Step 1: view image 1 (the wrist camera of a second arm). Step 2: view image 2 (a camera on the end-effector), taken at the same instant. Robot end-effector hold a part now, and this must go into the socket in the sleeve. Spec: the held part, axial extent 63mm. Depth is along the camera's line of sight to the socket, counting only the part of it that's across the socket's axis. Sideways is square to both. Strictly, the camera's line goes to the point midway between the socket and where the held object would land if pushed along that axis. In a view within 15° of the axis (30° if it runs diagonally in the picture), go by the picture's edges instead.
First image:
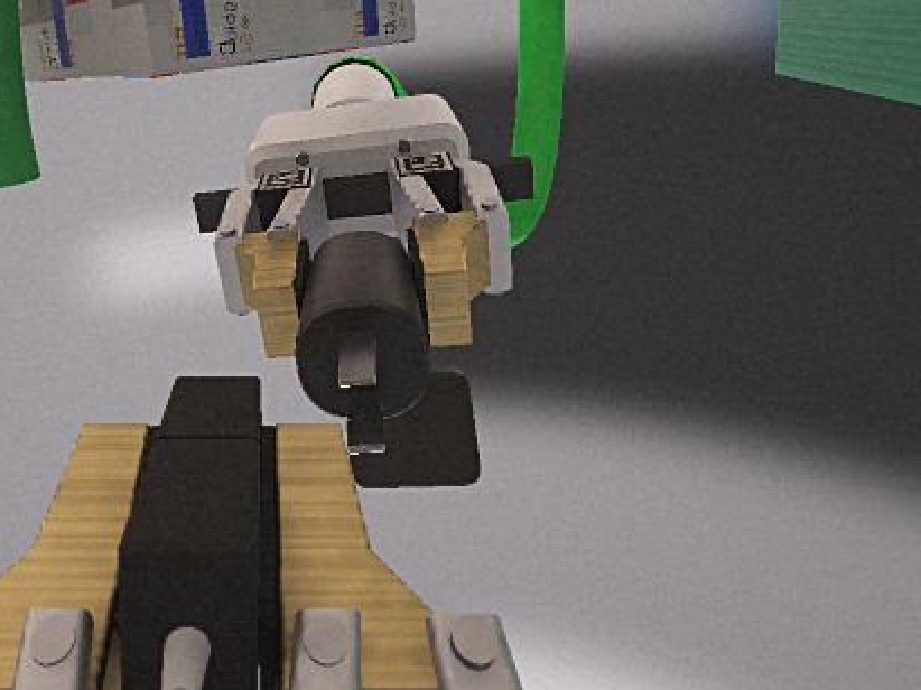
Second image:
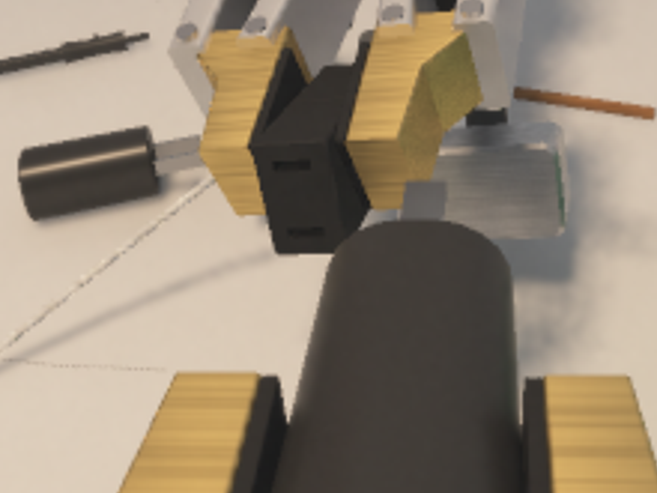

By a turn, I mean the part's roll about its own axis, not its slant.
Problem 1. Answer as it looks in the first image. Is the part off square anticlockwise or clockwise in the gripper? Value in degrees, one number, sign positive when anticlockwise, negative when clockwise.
0
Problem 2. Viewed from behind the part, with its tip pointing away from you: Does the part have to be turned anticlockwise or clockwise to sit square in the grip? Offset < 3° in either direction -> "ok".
ok
